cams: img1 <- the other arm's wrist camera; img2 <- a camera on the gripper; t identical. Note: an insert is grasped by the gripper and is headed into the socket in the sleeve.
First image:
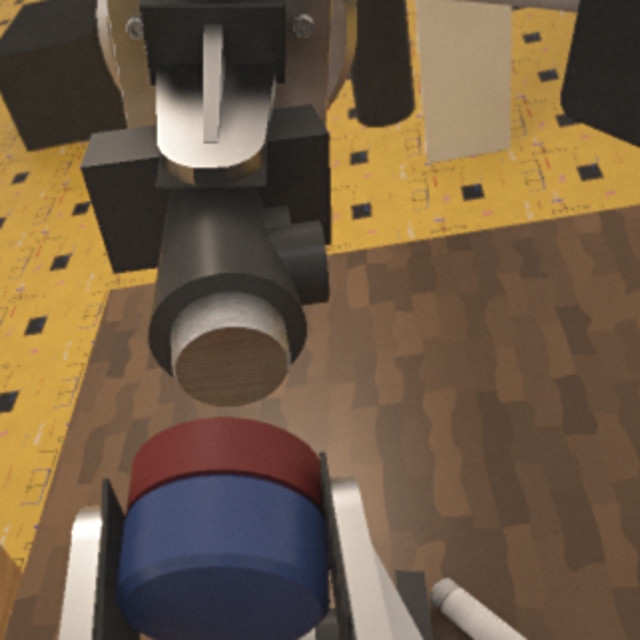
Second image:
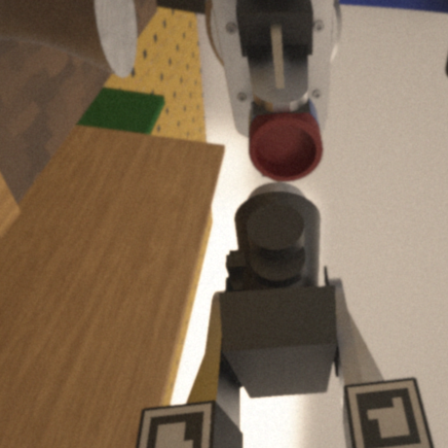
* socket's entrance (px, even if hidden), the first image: [228, 476]
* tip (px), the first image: [232, 369]
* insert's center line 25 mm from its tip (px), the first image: [222, 281]
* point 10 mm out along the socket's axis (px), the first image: [229, 428]
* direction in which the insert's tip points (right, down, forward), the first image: [0.11, 0.80, -0.59]
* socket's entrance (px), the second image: [286, 152]
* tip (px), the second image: [276, 202]
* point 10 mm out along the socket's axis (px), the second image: [287, 168]
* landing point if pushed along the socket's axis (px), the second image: [274, 154]
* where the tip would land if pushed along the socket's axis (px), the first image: [227, 494]
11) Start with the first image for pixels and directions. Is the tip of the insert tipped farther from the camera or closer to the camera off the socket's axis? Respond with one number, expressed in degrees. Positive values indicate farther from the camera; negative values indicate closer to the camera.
-1
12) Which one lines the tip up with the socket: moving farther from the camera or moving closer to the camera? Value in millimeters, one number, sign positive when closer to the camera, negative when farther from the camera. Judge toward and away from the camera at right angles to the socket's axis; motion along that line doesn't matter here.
5.0
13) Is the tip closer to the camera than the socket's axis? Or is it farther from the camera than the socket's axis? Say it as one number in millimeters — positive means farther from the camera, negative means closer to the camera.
5.0
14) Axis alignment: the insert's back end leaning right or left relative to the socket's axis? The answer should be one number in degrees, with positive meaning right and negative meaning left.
-6
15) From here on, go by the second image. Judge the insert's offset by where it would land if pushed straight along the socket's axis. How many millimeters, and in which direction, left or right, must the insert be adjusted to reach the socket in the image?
4.9 mm, right
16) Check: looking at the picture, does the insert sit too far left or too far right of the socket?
Too far left
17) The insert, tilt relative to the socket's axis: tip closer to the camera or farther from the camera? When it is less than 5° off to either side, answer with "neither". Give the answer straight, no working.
closer
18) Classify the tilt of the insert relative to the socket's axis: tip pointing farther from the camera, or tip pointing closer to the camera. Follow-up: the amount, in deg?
6° closer
